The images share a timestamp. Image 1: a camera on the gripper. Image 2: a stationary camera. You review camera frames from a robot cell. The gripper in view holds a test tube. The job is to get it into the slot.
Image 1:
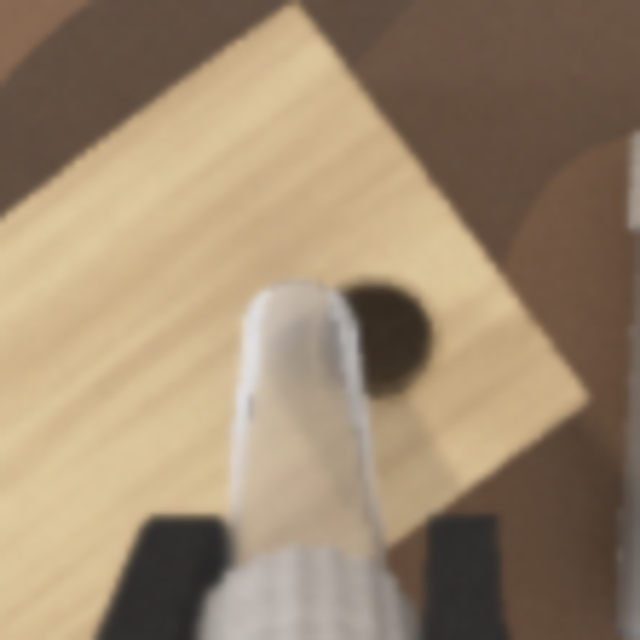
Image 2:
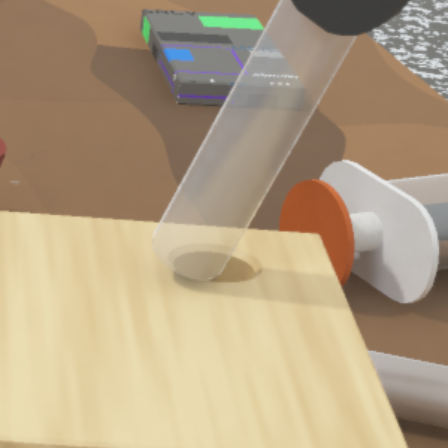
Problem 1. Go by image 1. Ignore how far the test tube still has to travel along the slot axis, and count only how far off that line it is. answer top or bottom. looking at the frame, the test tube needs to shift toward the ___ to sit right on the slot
bottom
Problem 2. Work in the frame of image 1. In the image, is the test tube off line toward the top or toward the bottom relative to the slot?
Toward the top
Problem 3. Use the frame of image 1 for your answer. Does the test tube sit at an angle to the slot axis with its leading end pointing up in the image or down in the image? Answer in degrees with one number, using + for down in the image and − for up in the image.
-19.2
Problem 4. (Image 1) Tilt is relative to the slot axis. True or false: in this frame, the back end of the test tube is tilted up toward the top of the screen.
False
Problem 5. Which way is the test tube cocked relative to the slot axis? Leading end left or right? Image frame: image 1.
Left
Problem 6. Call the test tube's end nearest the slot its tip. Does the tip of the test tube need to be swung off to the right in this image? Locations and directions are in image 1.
Yes.
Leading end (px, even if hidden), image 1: (299, 330)
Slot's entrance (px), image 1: (375, 340)
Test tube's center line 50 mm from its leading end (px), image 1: (306, 581)
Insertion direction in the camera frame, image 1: [-0.05, -0.10, 0.99]
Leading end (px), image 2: (184, 258)
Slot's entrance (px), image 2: (214, 262)
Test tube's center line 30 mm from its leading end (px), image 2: (279, 88)
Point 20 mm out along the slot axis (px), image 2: (233, 135)
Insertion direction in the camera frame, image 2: [-0.07, 0.91, 0.41]
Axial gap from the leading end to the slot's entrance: 2.7 mm
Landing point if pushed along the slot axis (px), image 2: (182, 275)
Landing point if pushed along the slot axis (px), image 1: (300, 330)
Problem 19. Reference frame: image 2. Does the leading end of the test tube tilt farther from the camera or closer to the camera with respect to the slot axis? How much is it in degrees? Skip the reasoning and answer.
Farther, 5.6 deg
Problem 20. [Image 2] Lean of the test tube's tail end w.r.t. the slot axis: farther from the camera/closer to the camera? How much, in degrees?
Closer, 5.6 deg
